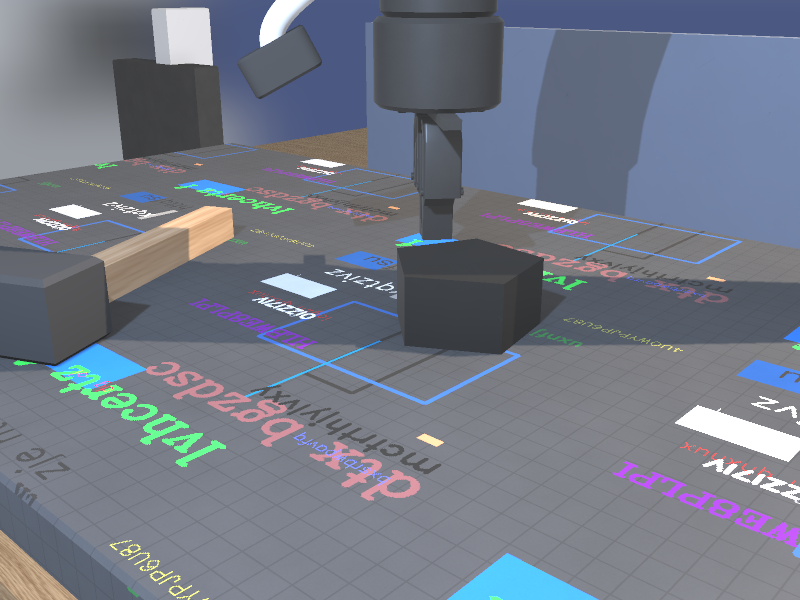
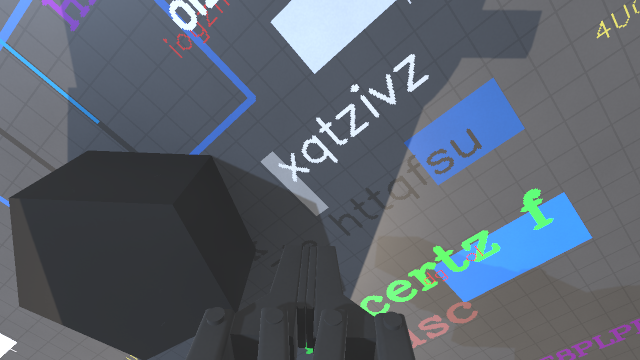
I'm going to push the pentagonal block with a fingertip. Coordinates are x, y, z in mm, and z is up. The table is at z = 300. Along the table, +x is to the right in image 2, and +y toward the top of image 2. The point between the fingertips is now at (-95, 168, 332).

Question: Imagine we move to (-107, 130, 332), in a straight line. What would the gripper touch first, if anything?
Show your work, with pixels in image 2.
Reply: Path of the gripper's tip: (310, 265) to (281, 335)
Height above the table: 32 mm to 32 mm
Nothing is in the way.
Answer: Nothing
